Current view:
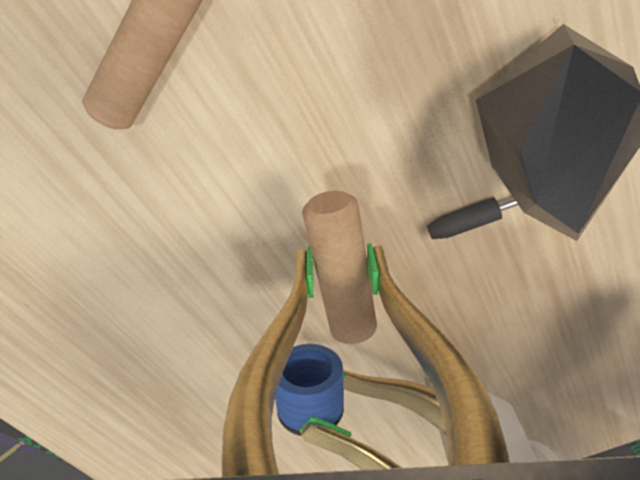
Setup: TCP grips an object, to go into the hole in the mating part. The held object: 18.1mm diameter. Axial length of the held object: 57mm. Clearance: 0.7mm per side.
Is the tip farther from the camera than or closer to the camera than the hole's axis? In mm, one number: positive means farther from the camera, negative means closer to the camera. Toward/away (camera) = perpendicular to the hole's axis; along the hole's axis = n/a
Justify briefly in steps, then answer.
Tip at (354, 330), hole at (307, 367)
Gap along the axis ≈ 11.1 mm
Pushed straight in, it lands at (354, 351)
Its miss has a component of 14.0 px farther from the camera
Scale that way ≈ 1.87 px/mm
Offset = 14.0 / 1.87 = 7.5 mm
So: 7.5
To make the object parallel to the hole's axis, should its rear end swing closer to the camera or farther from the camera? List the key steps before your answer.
If it were straight, the object would be seen about 49° from end-on
It's seen about 45° from end-on
Its rear end leans 49 - 45 = 4° closer to the camera, so its tip points farther from the camera
So: Farther
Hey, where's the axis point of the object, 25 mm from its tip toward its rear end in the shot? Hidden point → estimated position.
(344, 279)
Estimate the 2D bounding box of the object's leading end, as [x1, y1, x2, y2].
[335, 317, 372, 343]
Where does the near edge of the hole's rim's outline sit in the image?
(307, 387)
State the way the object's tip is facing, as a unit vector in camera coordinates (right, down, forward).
[0.18, 0.81, 0.56]
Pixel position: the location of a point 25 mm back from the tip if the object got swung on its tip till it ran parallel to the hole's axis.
(353, 275)
